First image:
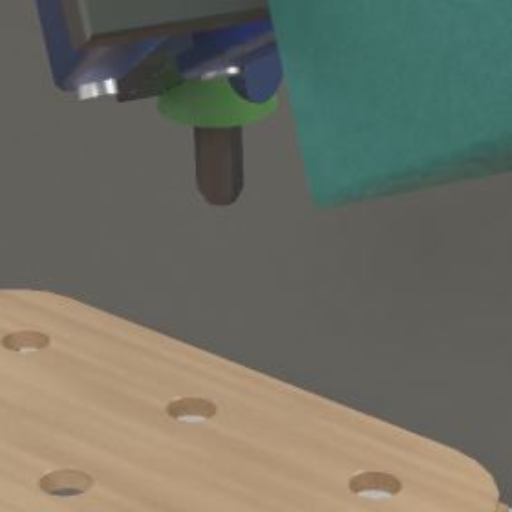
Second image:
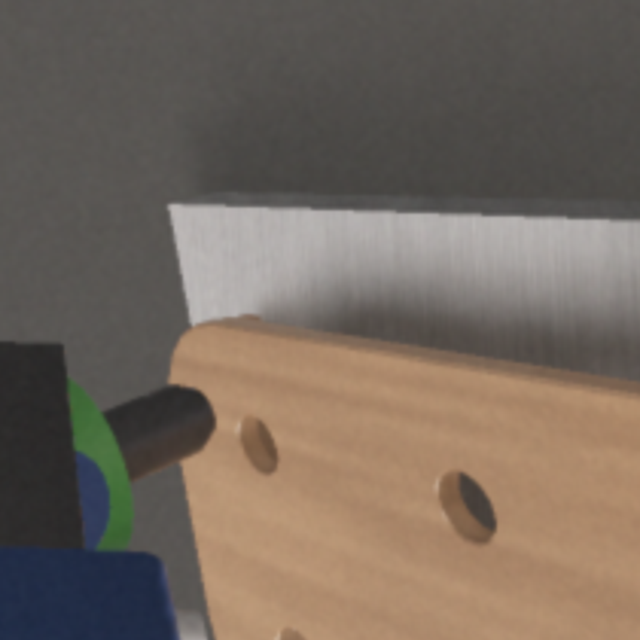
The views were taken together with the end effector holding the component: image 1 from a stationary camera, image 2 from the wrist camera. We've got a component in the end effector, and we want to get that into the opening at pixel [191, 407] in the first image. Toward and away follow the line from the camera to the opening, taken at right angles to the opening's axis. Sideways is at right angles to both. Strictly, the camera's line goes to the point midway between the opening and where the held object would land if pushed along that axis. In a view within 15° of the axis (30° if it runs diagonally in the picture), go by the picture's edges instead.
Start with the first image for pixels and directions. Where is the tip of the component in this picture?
(220, 198)

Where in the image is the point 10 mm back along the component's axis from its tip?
(218, 133)

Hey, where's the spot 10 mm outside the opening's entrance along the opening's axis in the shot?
(191, 345)

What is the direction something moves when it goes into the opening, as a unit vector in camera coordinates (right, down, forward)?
[-0.05, 0.85, 0.52]

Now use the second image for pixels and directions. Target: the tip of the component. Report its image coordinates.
(200, 411)

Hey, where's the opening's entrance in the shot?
(464, 507)

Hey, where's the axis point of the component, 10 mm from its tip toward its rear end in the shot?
(119, 445)

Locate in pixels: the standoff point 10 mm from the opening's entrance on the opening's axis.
(395, 539)

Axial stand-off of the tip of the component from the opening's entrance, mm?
25.0 mm

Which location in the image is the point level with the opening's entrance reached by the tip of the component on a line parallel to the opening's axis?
(380, 346)

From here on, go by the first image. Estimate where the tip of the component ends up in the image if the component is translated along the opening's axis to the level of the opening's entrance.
(221, 353)

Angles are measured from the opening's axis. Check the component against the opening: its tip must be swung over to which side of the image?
Left

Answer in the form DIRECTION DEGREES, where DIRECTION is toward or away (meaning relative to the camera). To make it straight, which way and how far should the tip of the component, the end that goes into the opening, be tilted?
toward 2

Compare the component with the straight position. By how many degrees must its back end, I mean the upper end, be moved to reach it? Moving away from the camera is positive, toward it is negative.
+2°

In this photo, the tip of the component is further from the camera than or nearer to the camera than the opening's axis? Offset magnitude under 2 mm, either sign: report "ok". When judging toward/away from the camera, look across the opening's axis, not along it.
Further

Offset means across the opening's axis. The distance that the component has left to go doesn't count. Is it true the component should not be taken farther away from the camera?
Yes

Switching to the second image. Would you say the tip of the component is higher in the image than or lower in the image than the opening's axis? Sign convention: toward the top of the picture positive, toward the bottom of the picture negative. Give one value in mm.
17.0

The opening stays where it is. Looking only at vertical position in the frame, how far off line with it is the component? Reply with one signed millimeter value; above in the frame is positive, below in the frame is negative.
+17.0 mm
